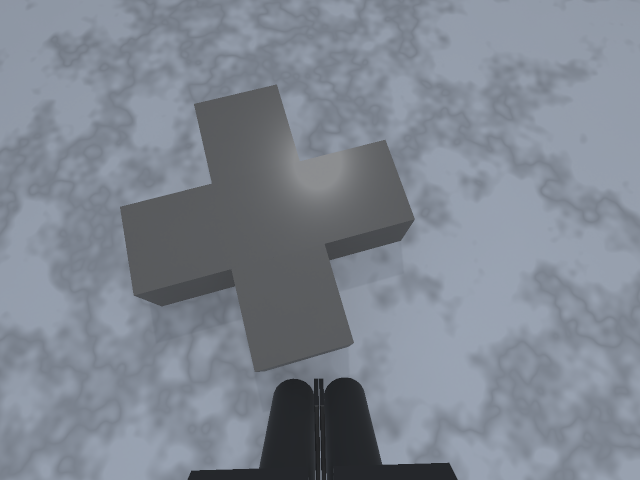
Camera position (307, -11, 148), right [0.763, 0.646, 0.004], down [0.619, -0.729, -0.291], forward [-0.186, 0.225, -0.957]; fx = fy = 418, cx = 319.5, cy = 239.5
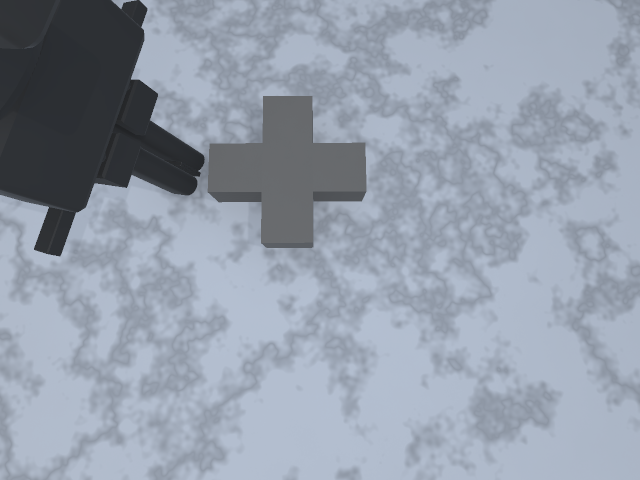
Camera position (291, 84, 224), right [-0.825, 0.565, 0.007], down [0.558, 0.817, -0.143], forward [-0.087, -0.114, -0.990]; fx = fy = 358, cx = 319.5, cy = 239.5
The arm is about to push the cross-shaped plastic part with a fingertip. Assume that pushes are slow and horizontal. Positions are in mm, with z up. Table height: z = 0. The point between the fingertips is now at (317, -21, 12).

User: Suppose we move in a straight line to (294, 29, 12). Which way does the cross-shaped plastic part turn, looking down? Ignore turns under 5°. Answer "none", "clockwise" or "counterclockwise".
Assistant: counterclockwise

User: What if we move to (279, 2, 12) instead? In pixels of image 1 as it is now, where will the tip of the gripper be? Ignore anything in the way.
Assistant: (276, 279)

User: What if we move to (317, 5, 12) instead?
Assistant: (373, 346)
